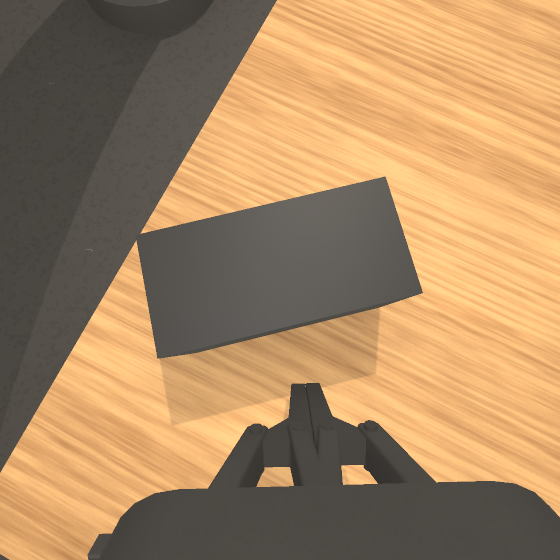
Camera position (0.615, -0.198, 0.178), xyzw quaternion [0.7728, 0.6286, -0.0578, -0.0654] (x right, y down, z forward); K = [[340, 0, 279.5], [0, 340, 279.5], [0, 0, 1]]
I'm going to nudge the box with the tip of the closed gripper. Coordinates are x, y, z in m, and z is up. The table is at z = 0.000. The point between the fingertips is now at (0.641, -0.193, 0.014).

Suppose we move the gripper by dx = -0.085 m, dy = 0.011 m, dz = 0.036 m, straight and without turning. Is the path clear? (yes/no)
no
